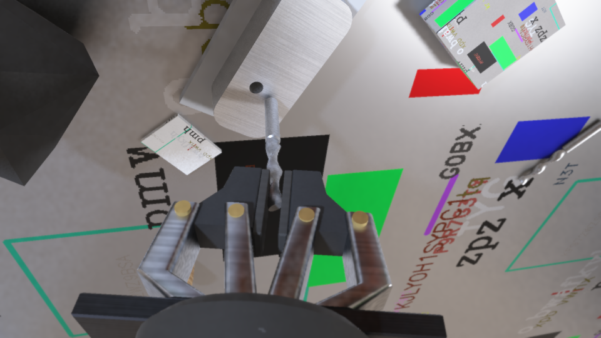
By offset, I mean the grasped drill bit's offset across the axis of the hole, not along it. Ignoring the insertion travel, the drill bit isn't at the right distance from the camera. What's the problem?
It's too far from the camera.
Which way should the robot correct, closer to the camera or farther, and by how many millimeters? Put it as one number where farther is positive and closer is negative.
-7.8 mm
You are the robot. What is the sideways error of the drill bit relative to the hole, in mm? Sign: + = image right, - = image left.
+4.5 mm
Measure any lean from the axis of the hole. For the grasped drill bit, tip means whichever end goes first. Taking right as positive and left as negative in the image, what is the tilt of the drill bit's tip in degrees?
6°
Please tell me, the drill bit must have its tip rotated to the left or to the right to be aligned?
To the left.
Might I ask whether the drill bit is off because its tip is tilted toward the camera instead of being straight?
No
